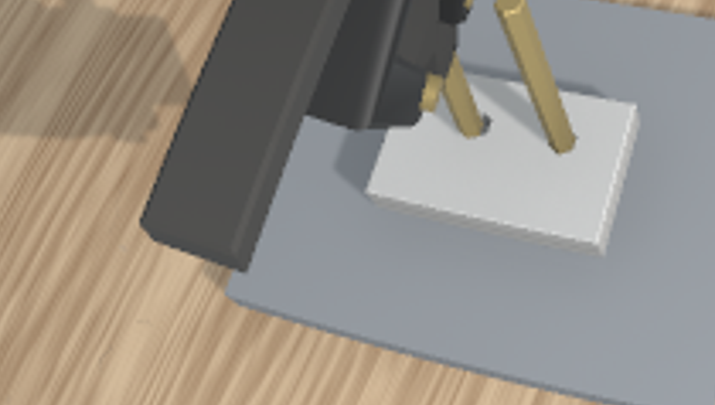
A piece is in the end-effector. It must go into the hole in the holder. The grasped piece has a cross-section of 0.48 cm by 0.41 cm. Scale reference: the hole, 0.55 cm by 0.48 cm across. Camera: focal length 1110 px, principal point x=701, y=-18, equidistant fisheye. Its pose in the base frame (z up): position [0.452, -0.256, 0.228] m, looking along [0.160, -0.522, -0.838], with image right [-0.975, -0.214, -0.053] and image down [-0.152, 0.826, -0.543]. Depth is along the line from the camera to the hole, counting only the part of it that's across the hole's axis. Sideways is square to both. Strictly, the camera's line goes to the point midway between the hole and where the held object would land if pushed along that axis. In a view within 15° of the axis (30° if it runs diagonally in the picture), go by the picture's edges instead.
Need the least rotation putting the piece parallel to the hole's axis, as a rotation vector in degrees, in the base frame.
[0, 4, 0]
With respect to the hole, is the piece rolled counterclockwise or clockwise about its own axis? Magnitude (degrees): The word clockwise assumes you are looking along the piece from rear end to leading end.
Unclear from this view: somewhere between 15 deg clockwise and 21 deg counterclockwise. I'd look again from closer, or from another side.
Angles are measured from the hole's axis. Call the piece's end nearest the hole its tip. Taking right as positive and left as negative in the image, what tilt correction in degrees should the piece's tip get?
3°
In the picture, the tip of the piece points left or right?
left
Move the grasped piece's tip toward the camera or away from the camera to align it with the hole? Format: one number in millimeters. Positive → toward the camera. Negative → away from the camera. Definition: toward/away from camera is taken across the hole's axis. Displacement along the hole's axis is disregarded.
-0.9
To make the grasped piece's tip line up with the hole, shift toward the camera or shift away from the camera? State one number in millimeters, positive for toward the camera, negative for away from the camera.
-0.9
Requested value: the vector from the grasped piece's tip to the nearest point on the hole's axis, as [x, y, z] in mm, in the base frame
[-0.4, -1.6, 0.0]
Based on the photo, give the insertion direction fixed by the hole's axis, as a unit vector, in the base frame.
[0.00, 0.00, -1.00]
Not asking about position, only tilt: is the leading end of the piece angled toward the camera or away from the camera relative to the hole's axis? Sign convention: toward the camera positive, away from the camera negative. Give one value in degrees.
-2
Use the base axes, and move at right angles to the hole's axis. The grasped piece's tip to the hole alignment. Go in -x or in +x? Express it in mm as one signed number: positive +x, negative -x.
-0.4
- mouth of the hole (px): x=477, y=124
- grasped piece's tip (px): x=471, y=128
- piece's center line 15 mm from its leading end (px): x=456, y=91
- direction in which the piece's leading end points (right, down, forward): [-0.01, 0.53, 0.85]
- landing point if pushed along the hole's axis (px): x=473, y=131
